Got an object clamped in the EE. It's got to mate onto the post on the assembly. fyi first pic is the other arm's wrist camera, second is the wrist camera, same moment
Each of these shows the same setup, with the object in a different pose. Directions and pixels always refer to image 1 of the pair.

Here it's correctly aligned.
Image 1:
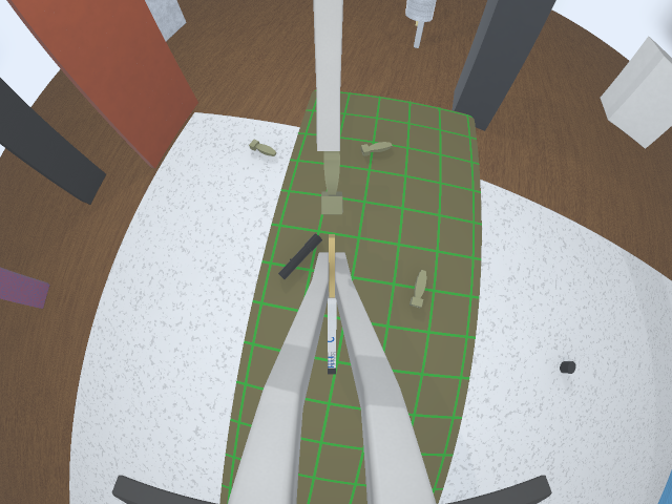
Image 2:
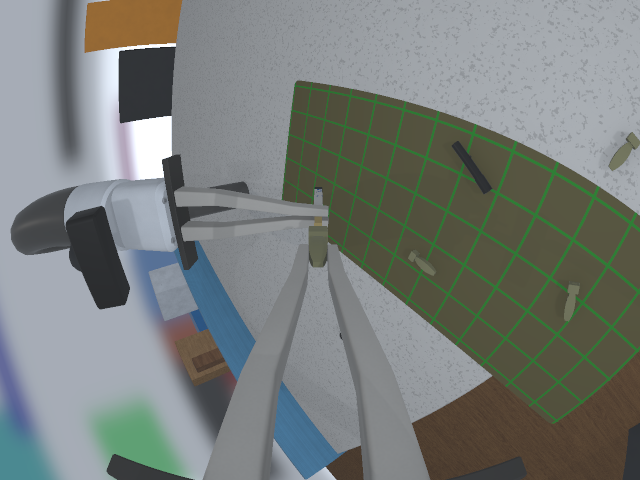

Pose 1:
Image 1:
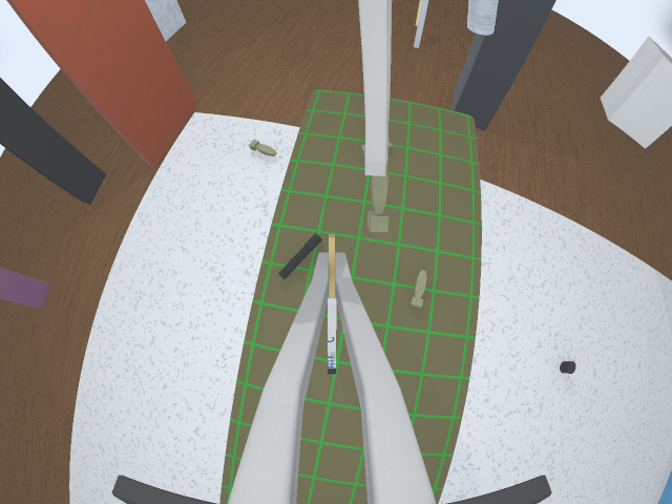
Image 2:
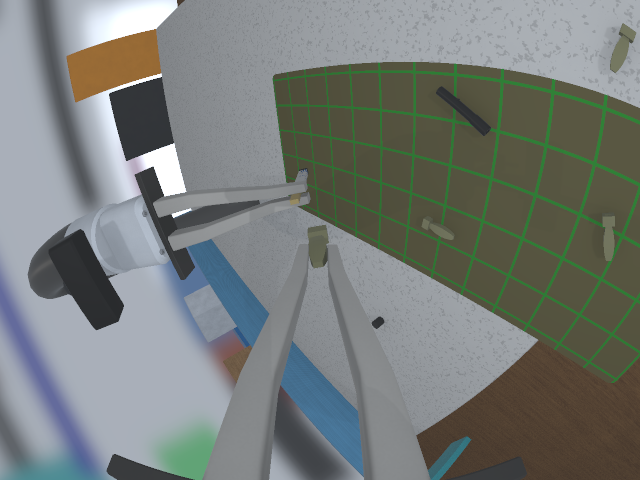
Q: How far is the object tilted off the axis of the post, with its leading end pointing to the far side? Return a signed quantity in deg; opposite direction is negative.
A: -1

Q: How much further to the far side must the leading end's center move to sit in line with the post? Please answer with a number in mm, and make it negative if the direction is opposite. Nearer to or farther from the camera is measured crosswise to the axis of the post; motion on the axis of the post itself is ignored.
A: -11.4

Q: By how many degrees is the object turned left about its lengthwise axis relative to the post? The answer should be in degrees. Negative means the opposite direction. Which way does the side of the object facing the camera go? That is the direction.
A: 2

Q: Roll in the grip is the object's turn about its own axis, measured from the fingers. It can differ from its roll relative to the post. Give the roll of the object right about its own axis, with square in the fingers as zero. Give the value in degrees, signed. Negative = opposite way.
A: 11

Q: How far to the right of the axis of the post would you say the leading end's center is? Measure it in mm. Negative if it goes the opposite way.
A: 21.9

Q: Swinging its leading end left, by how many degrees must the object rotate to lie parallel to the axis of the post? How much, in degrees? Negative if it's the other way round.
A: 0
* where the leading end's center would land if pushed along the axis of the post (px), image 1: (377,229)
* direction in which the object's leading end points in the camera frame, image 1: [0.00, 0.92, 0.38]
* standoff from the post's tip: 0.5 mm

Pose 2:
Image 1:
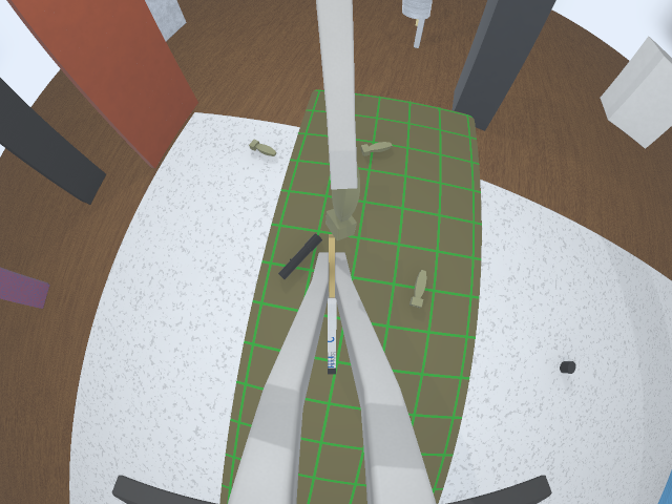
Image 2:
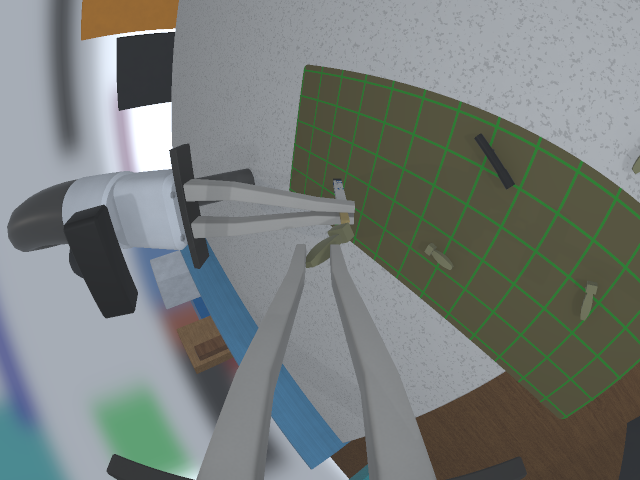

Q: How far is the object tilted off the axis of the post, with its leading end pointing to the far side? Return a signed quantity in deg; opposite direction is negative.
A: 32

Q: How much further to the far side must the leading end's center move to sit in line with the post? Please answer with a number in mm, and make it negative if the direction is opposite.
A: 0.9

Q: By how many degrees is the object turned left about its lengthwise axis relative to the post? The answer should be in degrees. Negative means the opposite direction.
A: -29

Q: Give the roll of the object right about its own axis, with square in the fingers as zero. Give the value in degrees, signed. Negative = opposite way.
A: 31

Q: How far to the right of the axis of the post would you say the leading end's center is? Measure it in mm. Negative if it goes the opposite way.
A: 3.6

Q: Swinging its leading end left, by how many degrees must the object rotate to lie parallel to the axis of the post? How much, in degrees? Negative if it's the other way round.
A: -5
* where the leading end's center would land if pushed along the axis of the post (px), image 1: (339,236)
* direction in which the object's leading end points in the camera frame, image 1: [-0.08, 0.56, 0.83]
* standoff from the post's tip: 3.7 mm

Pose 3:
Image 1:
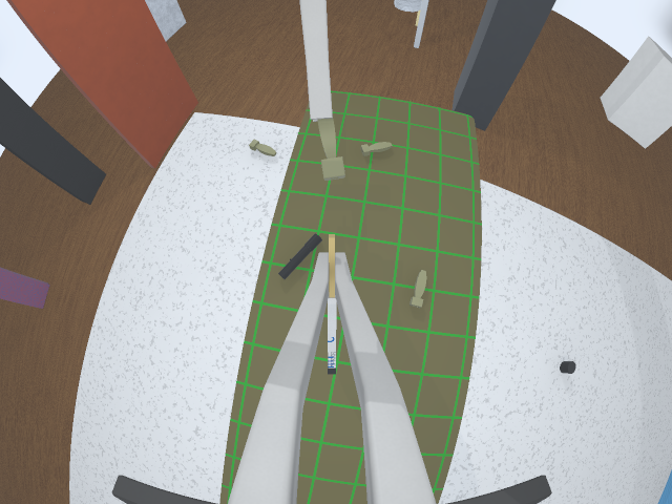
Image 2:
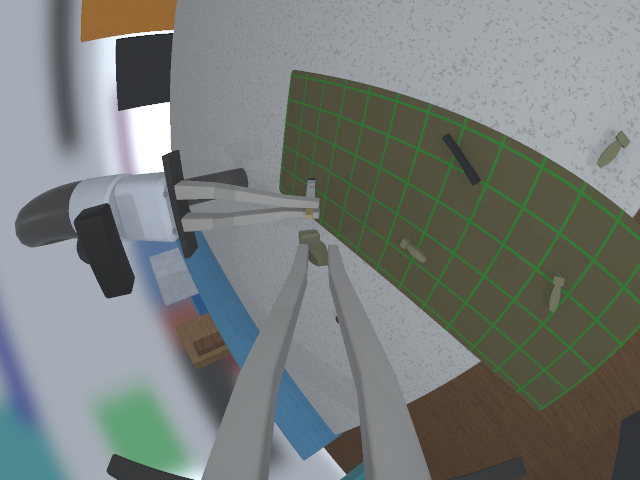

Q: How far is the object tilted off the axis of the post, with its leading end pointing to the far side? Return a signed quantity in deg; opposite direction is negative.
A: -14

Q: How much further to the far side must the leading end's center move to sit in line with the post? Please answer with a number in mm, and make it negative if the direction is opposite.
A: 0.0

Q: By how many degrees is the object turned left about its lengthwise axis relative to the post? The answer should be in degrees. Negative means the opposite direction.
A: 0

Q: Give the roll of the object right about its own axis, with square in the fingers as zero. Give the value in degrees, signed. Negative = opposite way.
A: 1

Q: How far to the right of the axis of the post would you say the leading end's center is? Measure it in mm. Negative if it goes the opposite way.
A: 1.2

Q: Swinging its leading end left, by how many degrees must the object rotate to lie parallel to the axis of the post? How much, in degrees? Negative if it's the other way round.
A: 9
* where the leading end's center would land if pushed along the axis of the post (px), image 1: (334,235)
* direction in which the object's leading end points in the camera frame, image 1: [0.15, 0.97, 0.17]
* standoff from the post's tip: 27.0 mm

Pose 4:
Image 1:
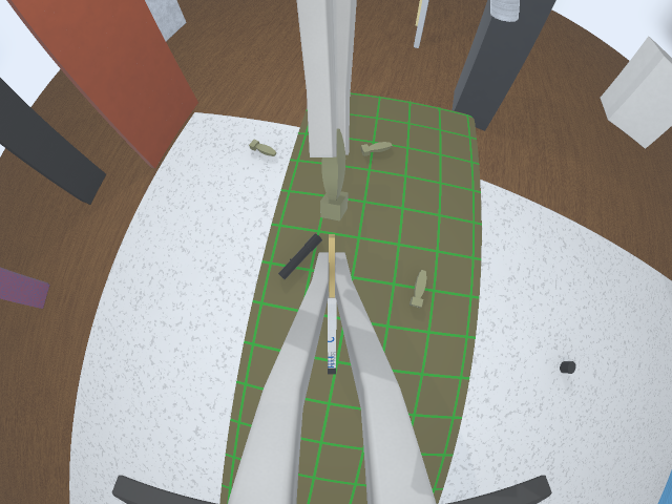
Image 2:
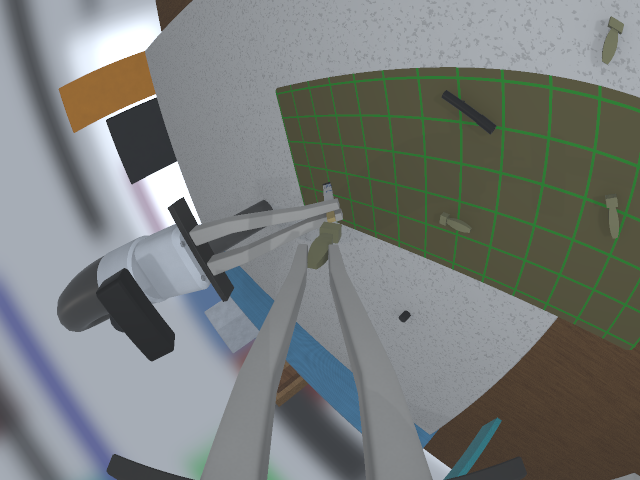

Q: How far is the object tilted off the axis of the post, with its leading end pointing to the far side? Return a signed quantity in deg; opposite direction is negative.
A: 19

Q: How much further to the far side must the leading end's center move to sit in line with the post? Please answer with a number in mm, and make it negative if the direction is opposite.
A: 0.2

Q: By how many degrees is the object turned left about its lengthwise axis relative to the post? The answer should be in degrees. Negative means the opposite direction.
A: 20

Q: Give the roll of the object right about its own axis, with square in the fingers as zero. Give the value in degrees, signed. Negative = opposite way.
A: 1

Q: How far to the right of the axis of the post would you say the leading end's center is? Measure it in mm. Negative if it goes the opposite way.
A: 1.1

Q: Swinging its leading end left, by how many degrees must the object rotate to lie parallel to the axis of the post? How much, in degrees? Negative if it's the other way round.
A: 1
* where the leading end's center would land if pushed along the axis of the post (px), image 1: (334,236)
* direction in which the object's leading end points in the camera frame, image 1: [0.01, 0.73, 0.68]
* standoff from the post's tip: 11.3 mm
